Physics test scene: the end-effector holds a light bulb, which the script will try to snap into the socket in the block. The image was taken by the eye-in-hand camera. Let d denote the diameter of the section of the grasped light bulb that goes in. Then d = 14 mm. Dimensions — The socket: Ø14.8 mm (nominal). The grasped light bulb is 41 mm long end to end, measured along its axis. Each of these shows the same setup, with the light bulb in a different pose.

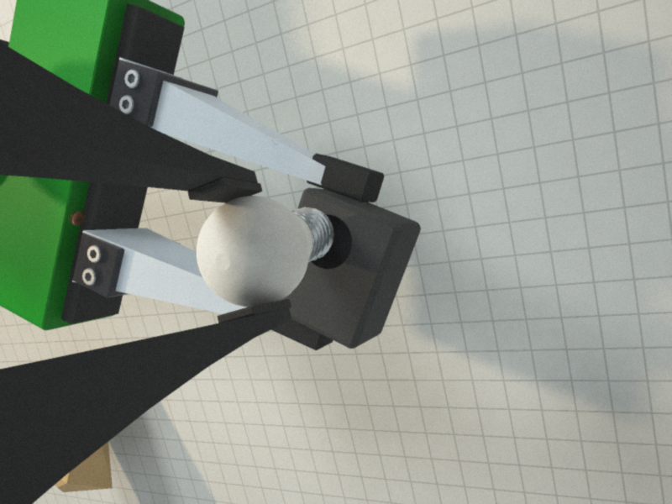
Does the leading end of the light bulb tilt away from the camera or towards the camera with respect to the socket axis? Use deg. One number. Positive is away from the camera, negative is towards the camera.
1
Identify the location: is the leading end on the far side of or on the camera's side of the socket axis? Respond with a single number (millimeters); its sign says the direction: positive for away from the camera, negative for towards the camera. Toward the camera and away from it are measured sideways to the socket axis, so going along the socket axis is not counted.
1.6

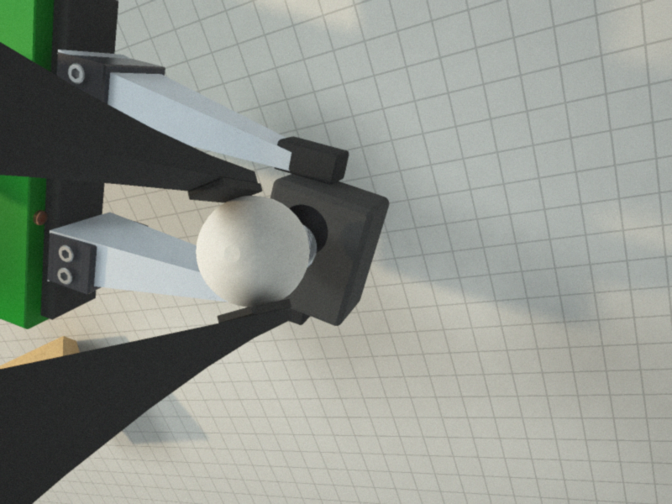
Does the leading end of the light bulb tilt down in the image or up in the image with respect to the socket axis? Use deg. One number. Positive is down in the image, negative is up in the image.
13
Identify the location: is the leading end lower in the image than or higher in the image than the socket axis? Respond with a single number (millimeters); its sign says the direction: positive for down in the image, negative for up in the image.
2.2

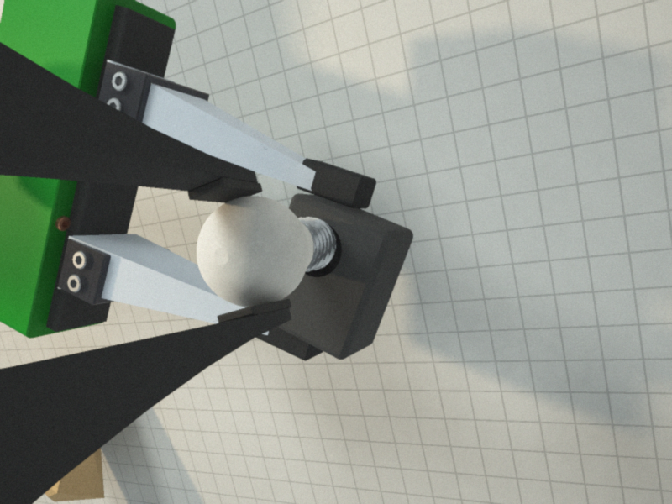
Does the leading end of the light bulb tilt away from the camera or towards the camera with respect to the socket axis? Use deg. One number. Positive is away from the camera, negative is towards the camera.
0
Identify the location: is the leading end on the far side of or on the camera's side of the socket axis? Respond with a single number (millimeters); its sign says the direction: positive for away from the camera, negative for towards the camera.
0.4

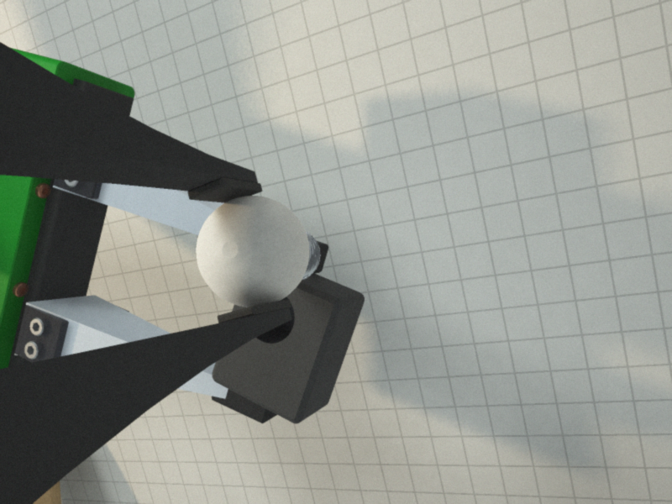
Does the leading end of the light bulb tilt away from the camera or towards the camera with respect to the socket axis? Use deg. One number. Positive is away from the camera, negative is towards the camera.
7
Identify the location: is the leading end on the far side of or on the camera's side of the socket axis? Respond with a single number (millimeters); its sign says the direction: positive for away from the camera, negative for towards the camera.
-10.6

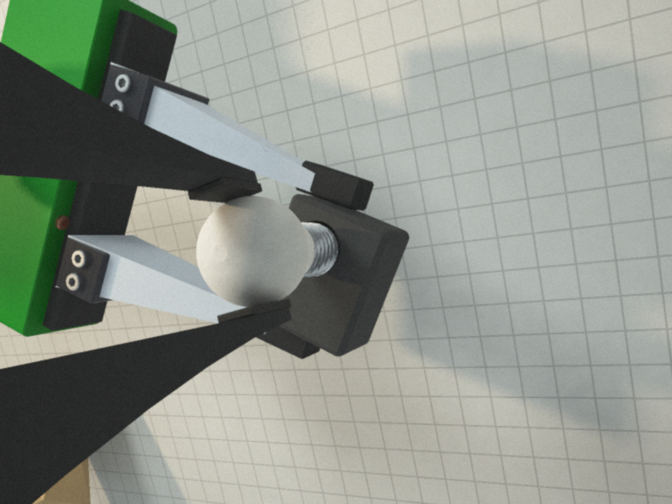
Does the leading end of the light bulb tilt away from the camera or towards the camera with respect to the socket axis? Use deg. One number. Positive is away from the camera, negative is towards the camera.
-2
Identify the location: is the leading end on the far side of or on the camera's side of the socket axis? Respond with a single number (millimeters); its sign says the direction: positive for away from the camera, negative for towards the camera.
-1.7

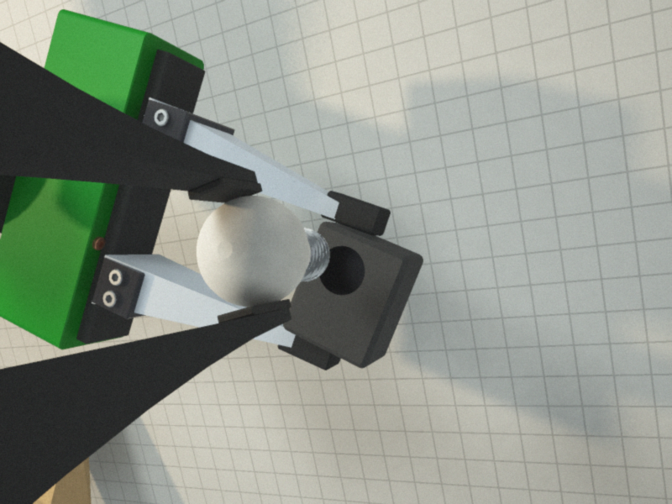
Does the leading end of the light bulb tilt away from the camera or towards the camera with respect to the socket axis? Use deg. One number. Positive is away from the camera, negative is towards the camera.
1
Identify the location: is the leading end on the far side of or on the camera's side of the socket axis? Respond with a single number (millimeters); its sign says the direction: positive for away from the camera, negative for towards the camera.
1.0

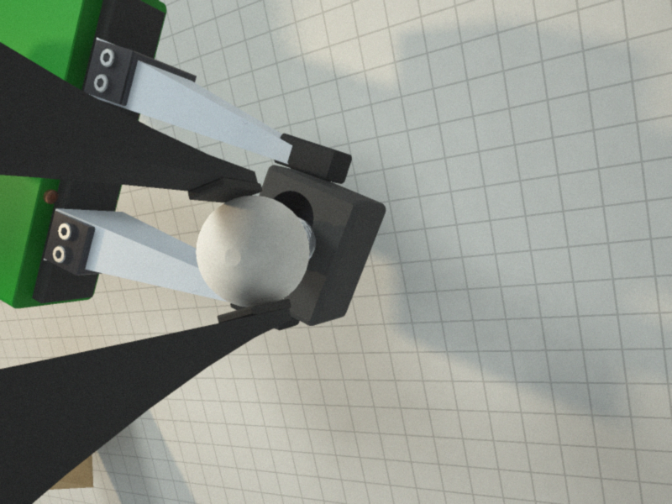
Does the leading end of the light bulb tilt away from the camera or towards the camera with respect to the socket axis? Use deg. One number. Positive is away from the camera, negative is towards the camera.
13
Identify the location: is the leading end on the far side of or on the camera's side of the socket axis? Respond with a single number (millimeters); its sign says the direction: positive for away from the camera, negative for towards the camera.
-2.5

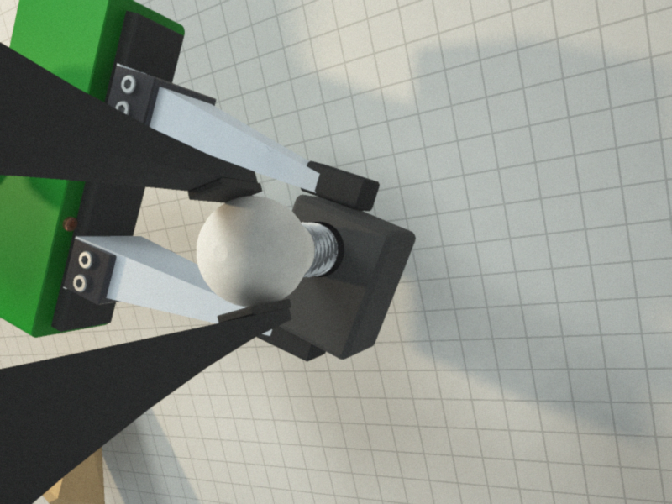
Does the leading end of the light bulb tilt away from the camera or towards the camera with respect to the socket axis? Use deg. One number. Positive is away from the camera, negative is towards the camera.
0
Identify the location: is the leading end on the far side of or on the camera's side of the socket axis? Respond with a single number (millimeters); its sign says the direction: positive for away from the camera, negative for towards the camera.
0.0
